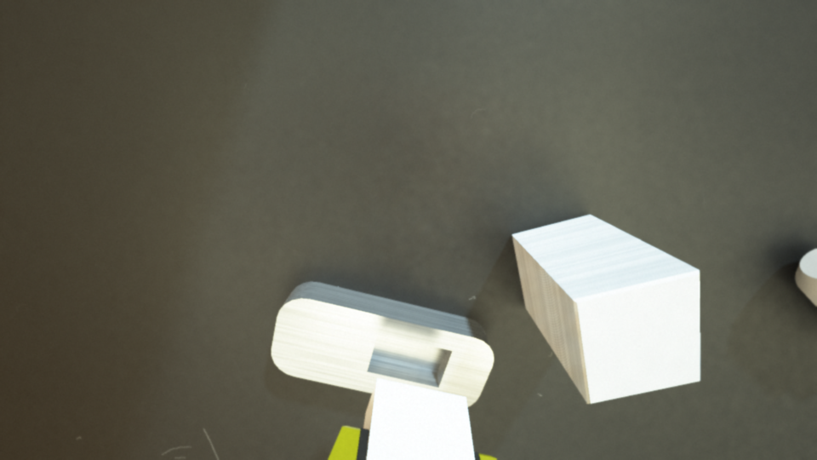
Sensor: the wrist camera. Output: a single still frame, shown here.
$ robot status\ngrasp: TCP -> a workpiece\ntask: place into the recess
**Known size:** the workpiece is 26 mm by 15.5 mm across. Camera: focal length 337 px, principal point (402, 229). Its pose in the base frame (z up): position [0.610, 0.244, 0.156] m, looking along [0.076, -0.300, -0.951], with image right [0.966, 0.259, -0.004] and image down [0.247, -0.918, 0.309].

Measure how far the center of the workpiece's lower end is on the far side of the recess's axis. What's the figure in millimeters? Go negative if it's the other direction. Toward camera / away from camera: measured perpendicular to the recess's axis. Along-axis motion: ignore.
-4

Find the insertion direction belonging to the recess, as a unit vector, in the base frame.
[0.00, 0.00, -1.00]

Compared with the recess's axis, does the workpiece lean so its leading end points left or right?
right

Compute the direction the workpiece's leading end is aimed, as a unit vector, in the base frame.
[-0.01, 0.16, -0.99]

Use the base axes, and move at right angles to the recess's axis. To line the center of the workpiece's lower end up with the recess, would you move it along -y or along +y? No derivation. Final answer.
-y

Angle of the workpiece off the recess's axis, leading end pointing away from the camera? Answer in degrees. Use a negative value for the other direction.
-9.1

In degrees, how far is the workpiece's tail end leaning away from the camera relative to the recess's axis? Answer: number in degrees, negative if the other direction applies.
9.1

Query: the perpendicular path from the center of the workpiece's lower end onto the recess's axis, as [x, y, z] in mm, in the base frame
[-0.2, -3.9, 0.0]

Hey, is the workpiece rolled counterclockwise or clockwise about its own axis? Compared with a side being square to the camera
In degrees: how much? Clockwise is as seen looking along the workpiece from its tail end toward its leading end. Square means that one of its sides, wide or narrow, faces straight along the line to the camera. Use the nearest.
15.4 degrees clockwise
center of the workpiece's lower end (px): (414, 404)
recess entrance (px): (409, 361)
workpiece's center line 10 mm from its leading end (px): (414, 439)
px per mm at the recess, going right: 2.8
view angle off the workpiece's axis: 54.7 degrees
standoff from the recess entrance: 23 mm
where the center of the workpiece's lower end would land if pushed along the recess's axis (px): (412, 353)
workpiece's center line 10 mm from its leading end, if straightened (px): (415, 435)
